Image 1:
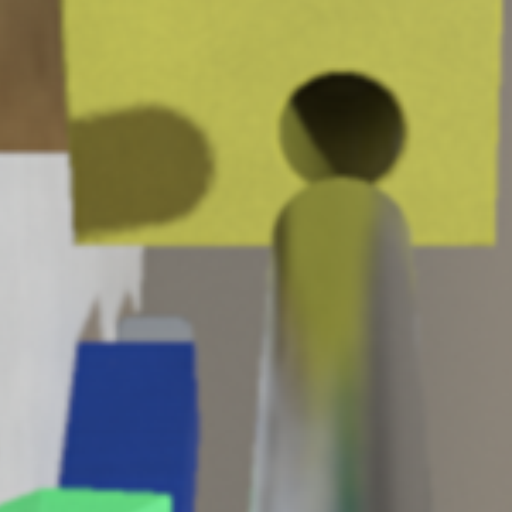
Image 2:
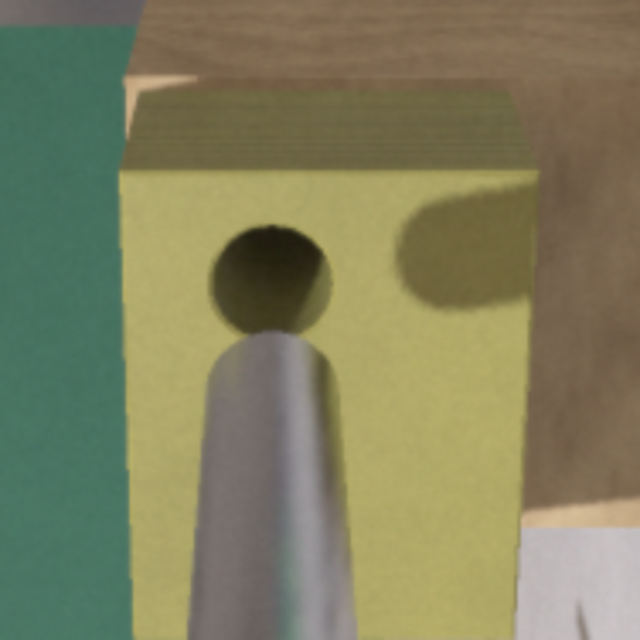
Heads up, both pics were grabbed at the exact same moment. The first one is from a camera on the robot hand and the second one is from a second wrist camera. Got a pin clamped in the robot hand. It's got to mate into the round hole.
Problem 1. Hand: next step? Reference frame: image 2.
It's lined up and straight, so slide it straight in.
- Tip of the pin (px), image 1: (341, 244)
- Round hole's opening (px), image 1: (341, 133)
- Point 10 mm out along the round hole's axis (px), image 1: (341, 167)
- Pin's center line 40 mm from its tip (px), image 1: (341, 454)
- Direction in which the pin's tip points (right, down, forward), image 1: [0.00, -0.43, 0.90]
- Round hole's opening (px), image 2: (272, 285)
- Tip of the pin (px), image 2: (272, 395)
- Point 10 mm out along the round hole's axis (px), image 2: (272, 318)
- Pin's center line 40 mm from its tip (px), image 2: (272, 601)
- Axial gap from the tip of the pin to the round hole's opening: 0.0300 m
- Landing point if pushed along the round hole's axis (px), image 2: (273, 286)
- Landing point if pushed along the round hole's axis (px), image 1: (340, 132)
